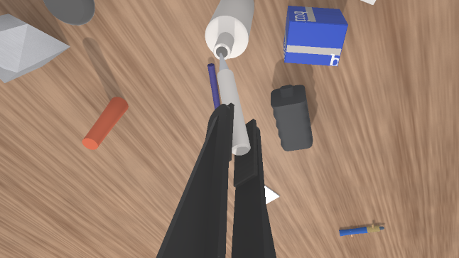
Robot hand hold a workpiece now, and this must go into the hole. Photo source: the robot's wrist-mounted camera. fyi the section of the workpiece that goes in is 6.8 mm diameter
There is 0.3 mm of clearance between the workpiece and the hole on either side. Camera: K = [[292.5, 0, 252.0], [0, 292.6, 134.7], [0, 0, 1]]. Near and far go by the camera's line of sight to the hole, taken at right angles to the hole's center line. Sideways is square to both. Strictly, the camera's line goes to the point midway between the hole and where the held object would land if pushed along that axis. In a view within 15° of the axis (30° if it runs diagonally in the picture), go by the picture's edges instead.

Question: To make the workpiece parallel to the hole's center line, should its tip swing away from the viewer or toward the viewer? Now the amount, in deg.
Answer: Away, 9.3°
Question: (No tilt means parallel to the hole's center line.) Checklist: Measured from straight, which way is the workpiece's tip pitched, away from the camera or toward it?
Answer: The tip is pitched 9.3° toward the camera.
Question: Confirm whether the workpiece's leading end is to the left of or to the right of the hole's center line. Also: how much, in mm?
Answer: Left, 0.3 mm
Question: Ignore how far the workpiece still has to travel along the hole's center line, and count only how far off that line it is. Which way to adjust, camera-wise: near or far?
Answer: Near.
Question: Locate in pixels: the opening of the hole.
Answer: [221, 52]
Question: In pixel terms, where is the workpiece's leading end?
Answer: [220, 53]
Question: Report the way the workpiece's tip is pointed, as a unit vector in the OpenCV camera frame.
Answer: [-0.20, -0.80, 0.56]
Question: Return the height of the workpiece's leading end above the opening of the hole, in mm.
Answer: 0.4 mm
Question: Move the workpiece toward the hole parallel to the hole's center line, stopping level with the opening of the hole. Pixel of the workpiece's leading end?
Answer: [220, 53]
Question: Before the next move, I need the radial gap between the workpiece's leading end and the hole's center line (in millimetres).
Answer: 1.1 mm
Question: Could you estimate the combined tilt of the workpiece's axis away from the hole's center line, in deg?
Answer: 21.5°
